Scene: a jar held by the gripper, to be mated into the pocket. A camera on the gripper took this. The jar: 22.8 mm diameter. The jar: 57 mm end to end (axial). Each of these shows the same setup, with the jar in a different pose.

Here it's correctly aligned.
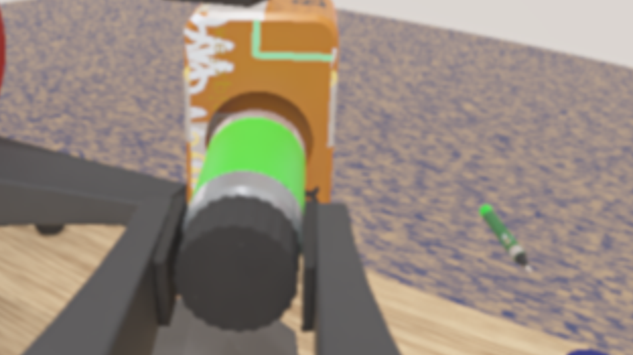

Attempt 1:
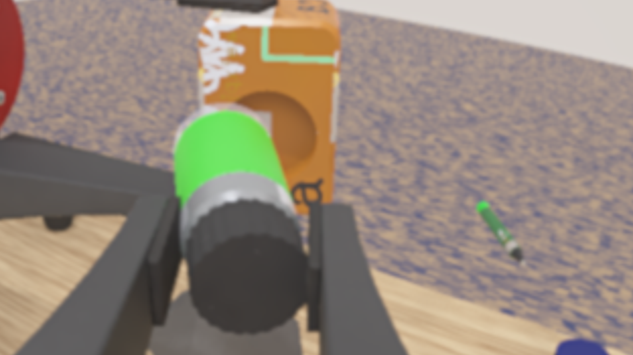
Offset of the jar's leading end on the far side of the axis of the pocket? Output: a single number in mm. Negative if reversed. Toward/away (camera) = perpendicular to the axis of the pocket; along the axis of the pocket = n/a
-5

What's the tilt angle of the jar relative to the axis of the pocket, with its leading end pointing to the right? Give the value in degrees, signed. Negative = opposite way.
-11
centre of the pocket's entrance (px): [267, 138]
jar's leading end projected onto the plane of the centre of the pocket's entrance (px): [231, 112]
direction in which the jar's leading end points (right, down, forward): [-0.22, -0.47, 0.85]

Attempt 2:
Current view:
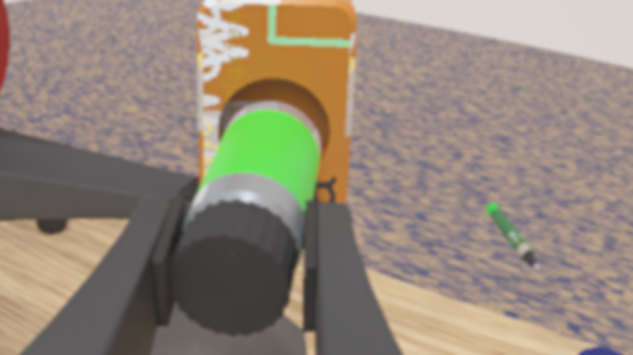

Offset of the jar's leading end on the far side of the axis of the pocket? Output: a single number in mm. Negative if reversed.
2

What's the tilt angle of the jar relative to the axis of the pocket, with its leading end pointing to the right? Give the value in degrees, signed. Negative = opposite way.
5
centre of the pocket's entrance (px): [273, 132]
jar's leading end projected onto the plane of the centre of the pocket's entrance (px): [273, 140]
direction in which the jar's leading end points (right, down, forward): [0.07, -0.48, 0.87]

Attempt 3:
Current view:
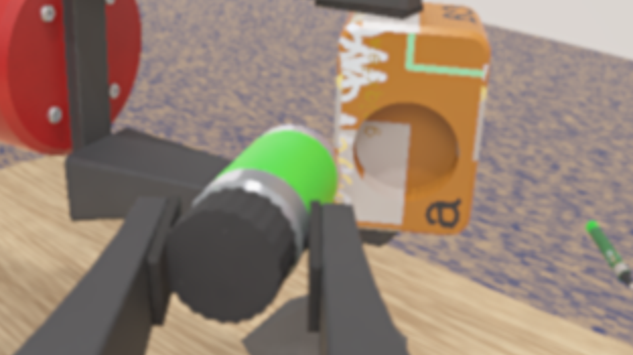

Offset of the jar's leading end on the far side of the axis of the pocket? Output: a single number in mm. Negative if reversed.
5

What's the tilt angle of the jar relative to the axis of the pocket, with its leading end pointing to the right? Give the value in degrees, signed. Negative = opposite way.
5
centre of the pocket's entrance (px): [405, 152]
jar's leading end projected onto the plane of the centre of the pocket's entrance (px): [303, 150]
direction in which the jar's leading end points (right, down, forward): [0.18, -0.32, 0.93]

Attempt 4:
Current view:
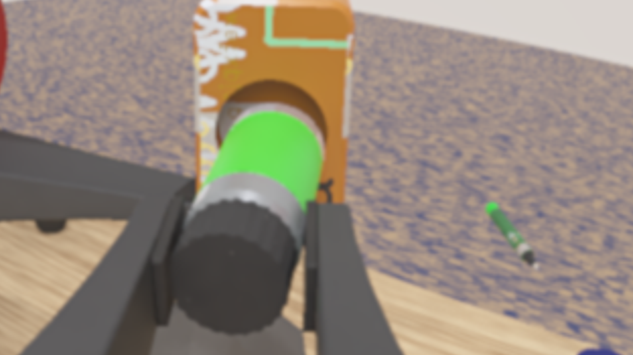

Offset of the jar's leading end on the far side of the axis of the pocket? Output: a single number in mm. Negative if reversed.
2

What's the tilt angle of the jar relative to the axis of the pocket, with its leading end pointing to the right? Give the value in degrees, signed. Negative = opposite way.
6
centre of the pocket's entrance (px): [270, 133]
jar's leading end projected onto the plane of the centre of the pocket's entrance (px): [277, 143]
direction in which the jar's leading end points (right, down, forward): [0.08, -0.47, 0.88]
